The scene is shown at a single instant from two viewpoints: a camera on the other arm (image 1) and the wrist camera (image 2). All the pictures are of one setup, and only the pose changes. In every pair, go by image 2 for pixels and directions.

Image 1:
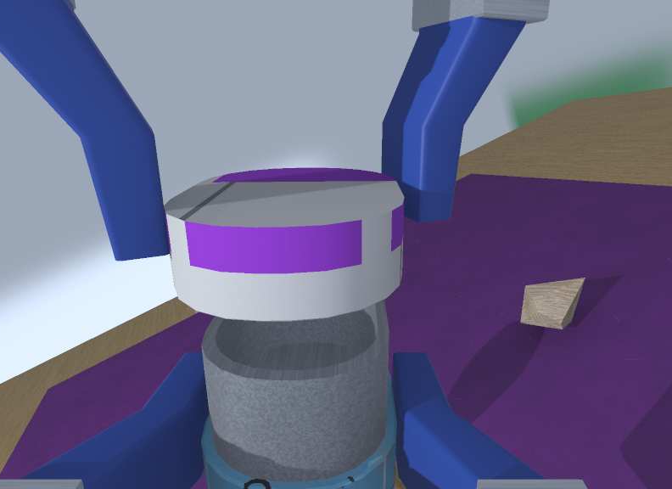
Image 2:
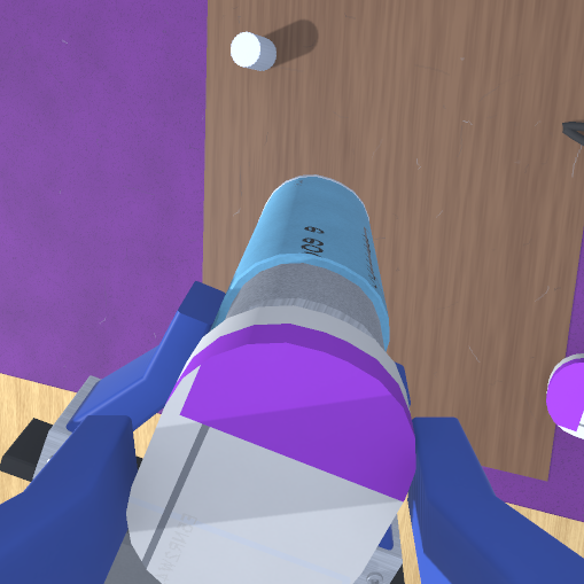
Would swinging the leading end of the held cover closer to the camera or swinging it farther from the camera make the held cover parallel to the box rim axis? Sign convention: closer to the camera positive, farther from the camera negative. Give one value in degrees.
0
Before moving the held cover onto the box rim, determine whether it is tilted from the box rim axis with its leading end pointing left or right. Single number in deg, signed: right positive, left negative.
0
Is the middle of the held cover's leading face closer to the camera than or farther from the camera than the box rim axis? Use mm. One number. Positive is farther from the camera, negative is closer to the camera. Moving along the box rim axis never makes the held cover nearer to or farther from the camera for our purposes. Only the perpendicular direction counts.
-1
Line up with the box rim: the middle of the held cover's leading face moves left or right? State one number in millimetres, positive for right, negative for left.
1
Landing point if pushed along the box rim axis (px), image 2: (281, 405)
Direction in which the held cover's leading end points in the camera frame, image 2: [0.03, -0.31, 0.95]

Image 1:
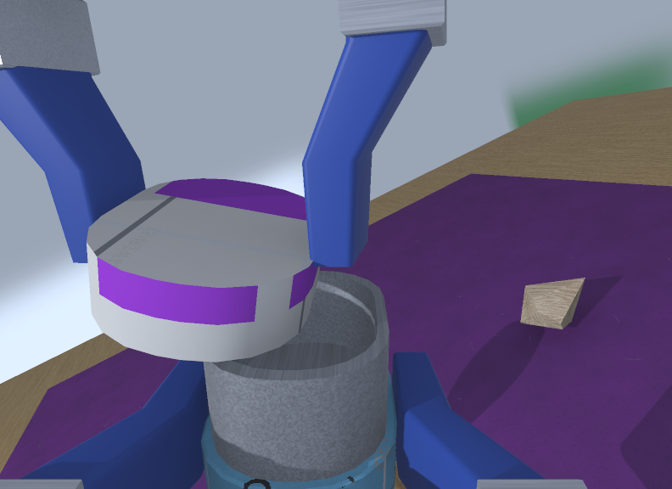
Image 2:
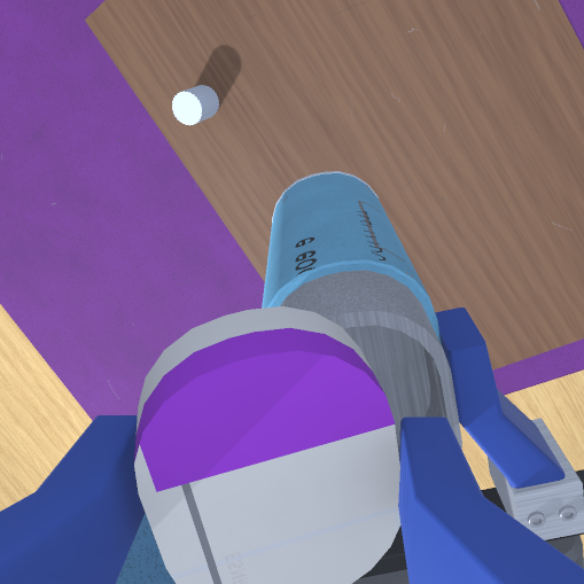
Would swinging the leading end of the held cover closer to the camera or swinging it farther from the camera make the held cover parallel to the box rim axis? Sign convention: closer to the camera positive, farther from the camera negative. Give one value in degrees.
-4
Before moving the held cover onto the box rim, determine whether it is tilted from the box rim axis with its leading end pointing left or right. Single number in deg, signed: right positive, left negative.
-11
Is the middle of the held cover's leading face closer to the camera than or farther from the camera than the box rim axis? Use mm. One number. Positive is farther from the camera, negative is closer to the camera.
-2
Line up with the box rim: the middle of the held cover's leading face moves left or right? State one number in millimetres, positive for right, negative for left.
21
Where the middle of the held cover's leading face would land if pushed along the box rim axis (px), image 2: (267, 421)
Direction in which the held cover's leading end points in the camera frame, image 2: [-0.23, -0.38, 0.90]

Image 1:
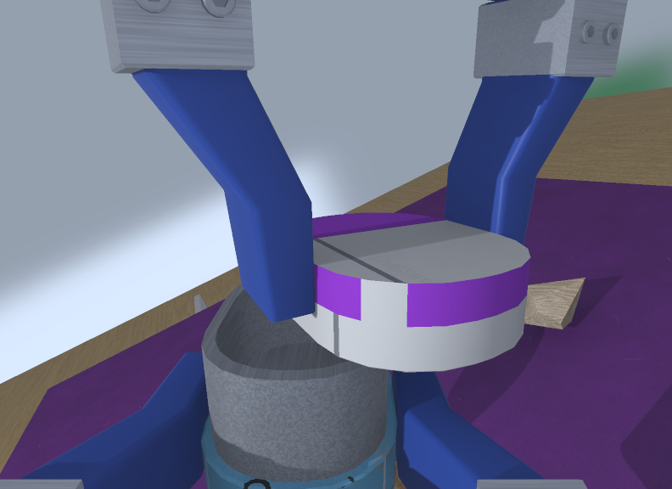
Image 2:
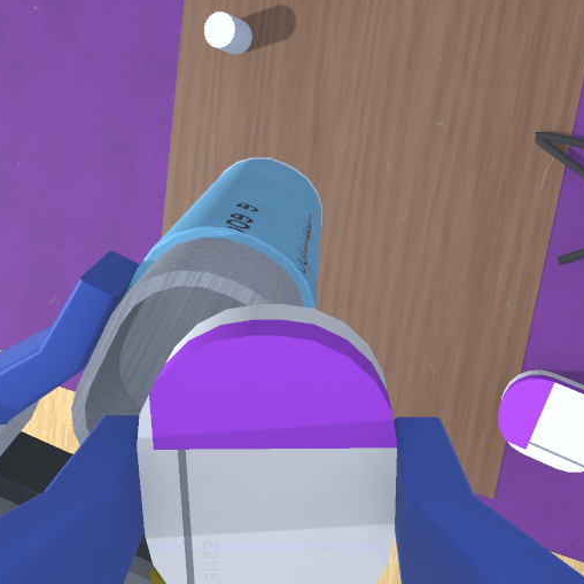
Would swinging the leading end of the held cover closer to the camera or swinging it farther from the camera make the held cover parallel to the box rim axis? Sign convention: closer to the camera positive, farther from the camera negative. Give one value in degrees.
3
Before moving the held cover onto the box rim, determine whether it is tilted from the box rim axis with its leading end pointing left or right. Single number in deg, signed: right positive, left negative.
0
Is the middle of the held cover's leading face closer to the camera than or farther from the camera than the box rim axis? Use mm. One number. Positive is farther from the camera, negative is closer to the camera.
4
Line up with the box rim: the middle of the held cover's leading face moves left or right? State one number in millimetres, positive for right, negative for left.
-20
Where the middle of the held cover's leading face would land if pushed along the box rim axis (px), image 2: (275, 436)
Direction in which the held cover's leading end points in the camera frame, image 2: [0.00, -0.25, 0.97]

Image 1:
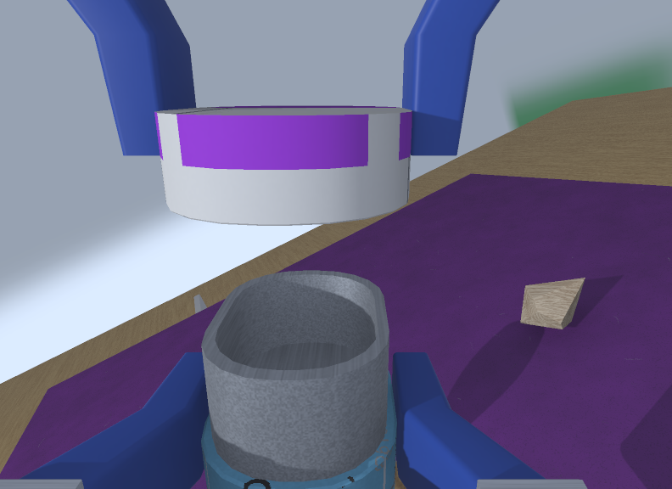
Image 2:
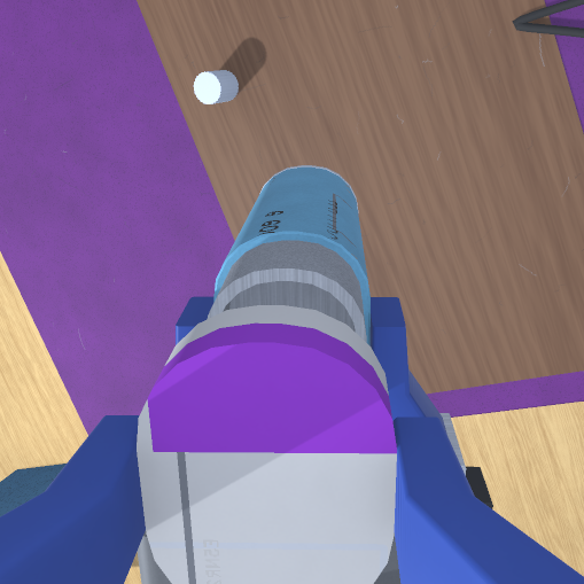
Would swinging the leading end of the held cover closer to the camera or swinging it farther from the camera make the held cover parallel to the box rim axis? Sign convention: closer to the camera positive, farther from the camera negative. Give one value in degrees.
0
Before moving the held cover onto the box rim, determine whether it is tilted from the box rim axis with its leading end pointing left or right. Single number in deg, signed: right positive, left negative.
0
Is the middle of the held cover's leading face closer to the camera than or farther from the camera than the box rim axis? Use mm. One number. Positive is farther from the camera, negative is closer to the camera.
0
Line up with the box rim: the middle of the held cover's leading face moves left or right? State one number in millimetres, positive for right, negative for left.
0
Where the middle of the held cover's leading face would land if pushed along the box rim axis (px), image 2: (286, 369)
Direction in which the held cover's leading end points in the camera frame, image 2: [0.02, -0.31, 0.95]

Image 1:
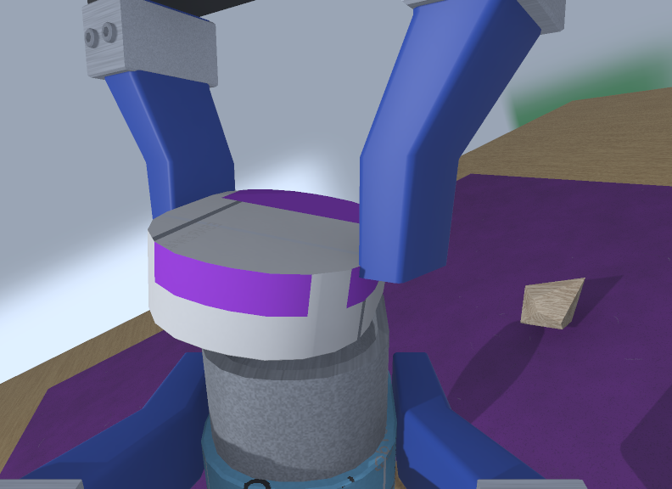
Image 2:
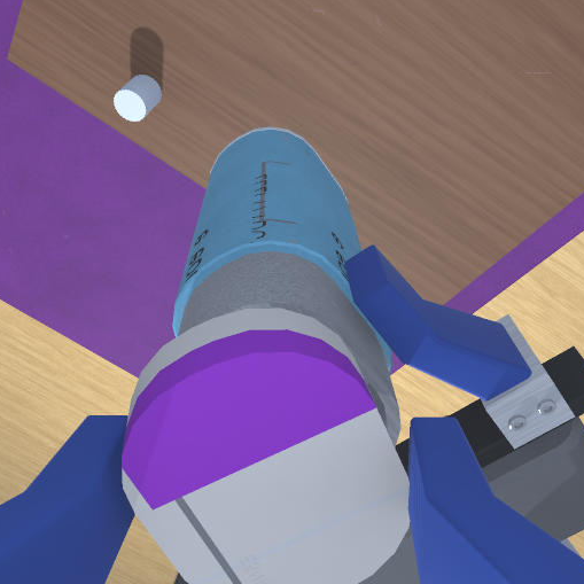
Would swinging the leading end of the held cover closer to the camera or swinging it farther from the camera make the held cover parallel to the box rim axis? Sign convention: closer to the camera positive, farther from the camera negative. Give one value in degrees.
4
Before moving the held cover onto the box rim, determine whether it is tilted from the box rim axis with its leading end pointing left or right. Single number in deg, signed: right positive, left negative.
-6
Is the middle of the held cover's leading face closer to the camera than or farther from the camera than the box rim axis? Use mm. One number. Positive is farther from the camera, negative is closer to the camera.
2
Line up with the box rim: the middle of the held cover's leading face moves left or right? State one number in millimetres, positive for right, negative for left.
4
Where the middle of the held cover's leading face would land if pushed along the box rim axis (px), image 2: (267, 418)
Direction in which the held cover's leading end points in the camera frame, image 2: [-0.18, -0.37, 0.91]
